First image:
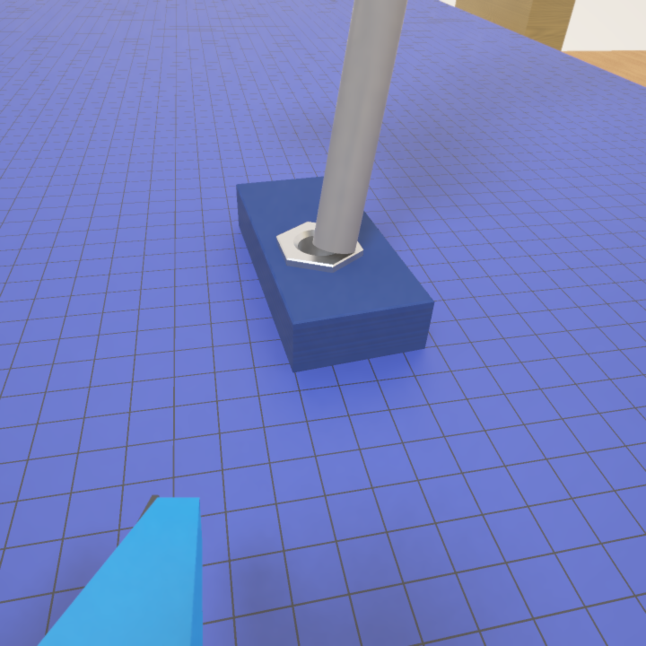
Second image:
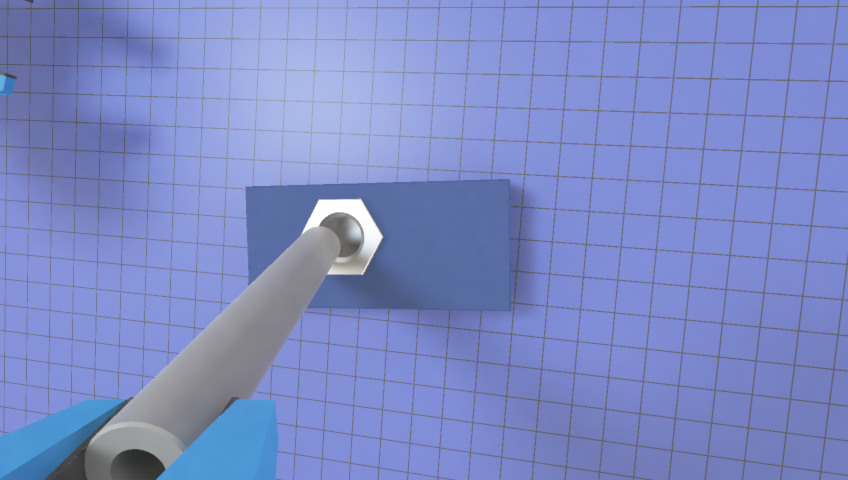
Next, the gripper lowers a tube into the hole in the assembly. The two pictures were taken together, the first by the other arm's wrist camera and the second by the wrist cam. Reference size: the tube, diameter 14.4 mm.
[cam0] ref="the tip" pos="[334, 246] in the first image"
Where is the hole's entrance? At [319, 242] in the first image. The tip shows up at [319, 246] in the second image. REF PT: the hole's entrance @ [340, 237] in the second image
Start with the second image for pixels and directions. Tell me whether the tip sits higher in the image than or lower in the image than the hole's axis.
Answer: lower
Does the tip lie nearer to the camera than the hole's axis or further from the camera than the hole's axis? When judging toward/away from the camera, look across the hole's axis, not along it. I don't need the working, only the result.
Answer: further
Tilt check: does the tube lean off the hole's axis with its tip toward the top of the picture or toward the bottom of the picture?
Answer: up
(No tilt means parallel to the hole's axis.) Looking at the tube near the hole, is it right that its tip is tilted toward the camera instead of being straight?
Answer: No
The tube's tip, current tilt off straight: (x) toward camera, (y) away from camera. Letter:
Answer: y
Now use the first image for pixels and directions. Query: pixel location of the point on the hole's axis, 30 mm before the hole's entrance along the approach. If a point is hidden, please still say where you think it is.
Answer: [322, 156]
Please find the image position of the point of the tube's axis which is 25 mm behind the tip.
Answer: [348, 169]
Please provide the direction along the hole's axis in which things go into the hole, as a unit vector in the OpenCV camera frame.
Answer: [-0.04, 0.78, 0.63]
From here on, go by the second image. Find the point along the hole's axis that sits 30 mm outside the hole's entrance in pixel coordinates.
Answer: [304, 242]
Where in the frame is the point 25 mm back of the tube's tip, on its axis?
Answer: [302, 267]
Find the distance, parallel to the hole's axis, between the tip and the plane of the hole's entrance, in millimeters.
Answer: 2 mm
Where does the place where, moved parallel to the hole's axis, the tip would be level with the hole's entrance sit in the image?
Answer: [321, 245]
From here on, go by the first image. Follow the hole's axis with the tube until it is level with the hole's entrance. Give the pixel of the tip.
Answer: [333, 251]
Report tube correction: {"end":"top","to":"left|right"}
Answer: {"end":"top","to":"left"}
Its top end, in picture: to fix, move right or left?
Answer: left
